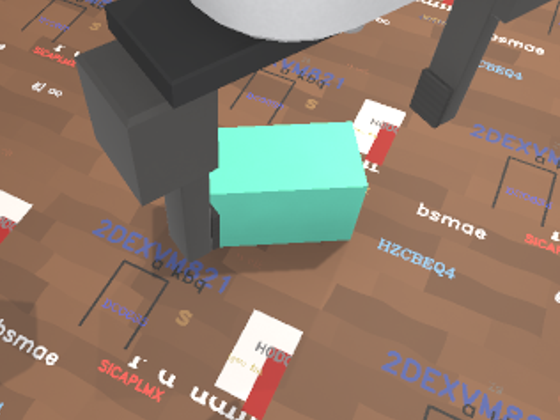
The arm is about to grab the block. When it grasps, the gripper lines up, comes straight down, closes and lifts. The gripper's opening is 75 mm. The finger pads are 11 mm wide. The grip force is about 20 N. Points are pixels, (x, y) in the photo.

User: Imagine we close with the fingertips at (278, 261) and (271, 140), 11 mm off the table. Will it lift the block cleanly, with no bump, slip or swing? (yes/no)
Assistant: yes
